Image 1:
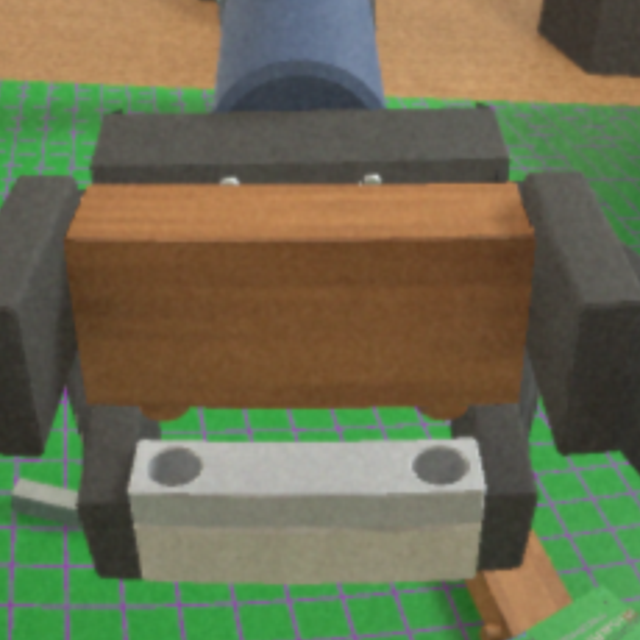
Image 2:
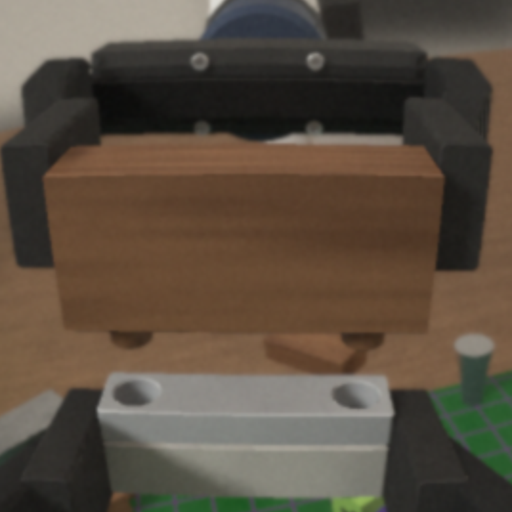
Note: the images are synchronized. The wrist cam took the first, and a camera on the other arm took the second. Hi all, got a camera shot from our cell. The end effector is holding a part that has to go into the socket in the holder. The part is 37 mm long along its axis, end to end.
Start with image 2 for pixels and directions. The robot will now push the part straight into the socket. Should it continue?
Yes. It's lined up and straight, so push it straight in.
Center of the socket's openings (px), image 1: (306, 467)
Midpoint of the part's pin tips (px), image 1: (303, 409)
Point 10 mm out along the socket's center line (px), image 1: (305, 423)
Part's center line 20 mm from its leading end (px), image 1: (301, 308)
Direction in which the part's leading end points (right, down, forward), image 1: [0.00, 0.94, 0.33]
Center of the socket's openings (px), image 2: (245, 393)
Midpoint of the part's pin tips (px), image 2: (246, 340)
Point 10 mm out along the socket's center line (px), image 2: (245, 352)
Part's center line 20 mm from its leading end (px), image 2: (244, 247)
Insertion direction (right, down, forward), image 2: [0.00, 0.89, 0.45]
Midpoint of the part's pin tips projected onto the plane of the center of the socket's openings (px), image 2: (247, 394)
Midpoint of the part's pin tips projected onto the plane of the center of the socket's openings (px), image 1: (304, 466)
